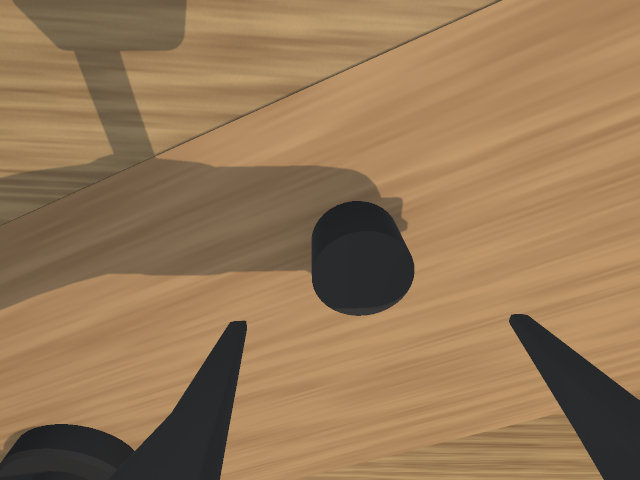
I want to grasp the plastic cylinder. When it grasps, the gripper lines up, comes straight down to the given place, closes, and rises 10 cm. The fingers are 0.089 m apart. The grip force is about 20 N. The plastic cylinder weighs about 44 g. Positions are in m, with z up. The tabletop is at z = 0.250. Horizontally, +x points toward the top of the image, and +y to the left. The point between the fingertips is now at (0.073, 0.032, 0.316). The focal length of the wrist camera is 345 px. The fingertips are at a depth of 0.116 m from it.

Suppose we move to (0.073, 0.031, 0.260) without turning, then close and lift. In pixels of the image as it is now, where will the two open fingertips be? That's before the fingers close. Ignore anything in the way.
(265, 241) and (451, 238)

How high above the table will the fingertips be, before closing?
0.010 m

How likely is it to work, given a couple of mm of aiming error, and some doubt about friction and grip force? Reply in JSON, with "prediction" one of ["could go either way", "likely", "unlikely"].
{"prediction": "likely"}
